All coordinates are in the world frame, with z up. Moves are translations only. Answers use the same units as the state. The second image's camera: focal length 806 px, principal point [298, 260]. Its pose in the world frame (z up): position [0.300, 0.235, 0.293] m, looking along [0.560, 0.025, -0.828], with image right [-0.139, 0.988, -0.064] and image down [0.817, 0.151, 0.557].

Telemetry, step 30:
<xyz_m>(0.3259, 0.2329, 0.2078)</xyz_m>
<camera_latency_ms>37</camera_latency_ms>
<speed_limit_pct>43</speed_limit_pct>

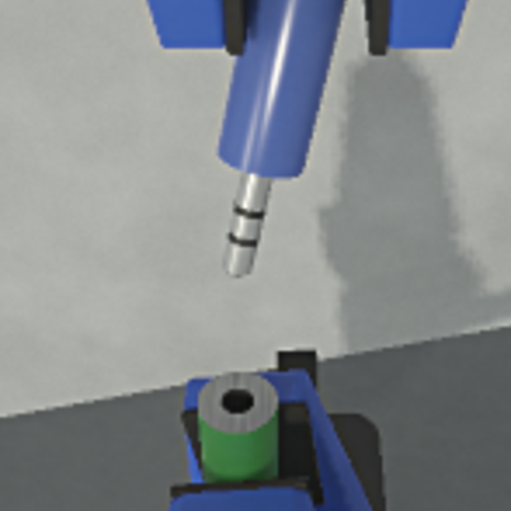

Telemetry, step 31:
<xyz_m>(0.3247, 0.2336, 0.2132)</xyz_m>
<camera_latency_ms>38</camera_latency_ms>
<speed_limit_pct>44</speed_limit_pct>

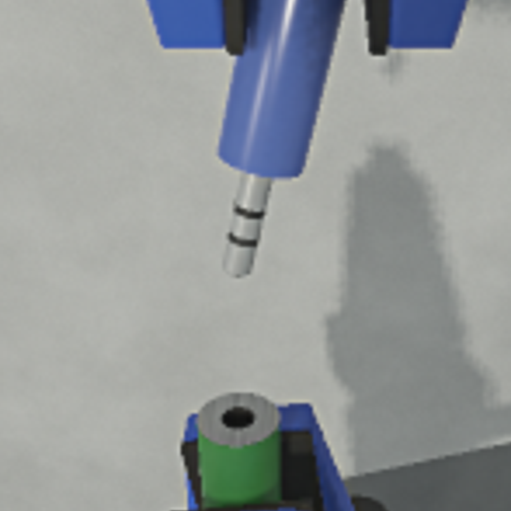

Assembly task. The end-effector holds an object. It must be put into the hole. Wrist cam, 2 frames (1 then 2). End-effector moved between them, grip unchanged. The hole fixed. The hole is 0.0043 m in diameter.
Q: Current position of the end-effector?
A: (0.3247, 0.2336, 0.2132)

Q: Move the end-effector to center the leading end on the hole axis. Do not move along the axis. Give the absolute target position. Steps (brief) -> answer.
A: Now at (0.3247, 0.2336, 0.2132)
Move by (-0.0003, 0.0000, 0.0033)
x: 0.3247 - 0.0003 = 0.3244
y: 0.2336 + 0.0000 = 0.2336
z: 0.2132 + 0.0033 = 0.2165
Final answer: (0.3244, 0.2336, 0.2165)

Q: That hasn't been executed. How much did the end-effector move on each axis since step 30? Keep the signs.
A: (-0.0012, 0.0007, 0.0054)
